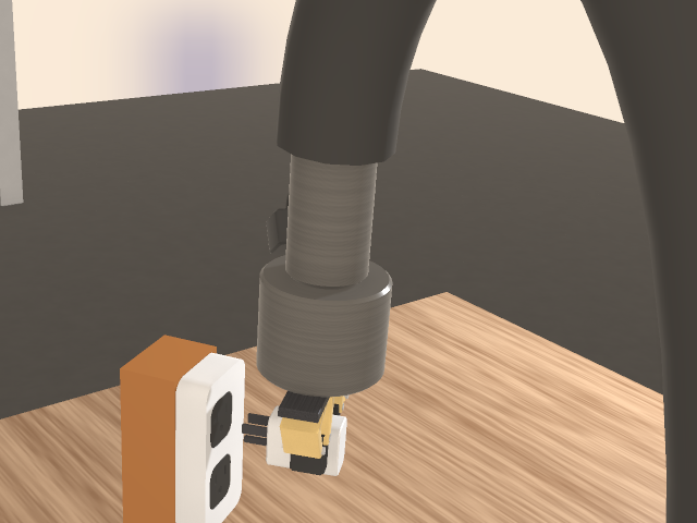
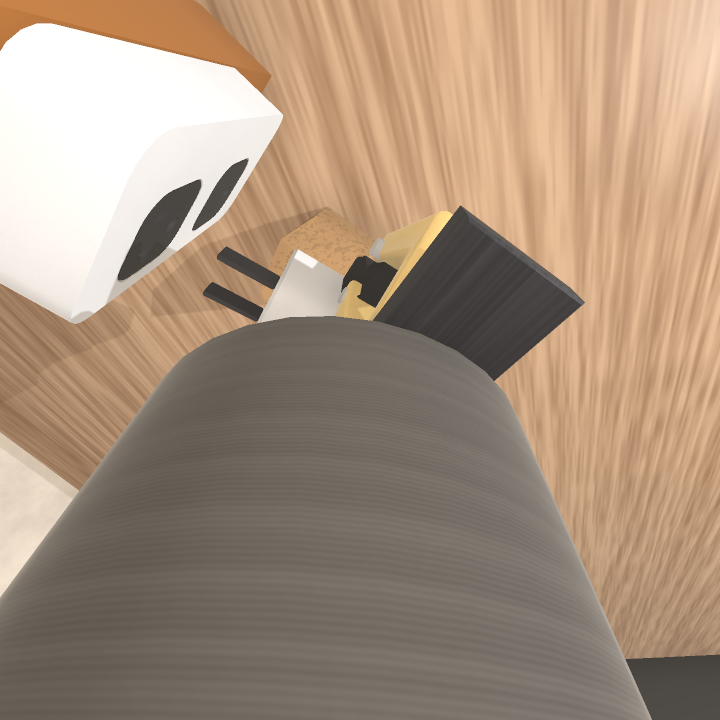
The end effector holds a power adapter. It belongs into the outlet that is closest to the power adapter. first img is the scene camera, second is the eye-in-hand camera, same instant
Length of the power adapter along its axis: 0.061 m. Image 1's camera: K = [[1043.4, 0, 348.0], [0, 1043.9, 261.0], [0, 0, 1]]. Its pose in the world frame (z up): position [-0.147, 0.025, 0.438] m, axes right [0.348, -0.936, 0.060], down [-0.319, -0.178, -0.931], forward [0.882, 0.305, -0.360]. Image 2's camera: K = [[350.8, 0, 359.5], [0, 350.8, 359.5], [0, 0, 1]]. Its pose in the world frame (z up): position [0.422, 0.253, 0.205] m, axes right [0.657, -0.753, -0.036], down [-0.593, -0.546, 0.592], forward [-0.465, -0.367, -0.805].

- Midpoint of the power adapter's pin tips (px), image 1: (244, 430)
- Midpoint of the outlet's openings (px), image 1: (221, 419)
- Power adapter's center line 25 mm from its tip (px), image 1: (284, 436)
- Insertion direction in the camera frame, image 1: [-0.94, -0.18, 0.31]
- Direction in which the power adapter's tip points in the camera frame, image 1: [-0.98, -0.14, 0.16]
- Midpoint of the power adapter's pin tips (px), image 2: (219, 263)
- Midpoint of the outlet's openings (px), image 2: (162, 229)
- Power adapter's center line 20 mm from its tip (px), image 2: (281, 297)
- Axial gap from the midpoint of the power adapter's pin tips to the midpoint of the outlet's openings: 15.9 mm
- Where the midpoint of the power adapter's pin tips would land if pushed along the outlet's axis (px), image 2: (168, 226)
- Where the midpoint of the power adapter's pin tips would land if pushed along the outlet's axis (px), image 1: (221, 424)
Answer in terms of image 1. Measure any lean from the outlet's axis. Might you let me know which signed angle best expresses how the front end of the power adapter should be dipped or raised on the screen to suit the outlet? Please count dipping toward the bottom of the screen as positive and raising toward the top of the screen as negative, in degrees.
-4°
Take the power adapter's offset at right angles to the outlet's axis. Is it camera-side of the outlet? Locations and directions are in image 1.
No.
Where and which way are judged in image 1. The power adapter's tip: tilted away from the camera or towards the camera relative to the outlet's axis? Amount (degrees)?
8° towards
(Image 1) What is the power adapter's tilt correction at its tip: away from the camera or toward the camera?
The tip needs 8° away from the camera.
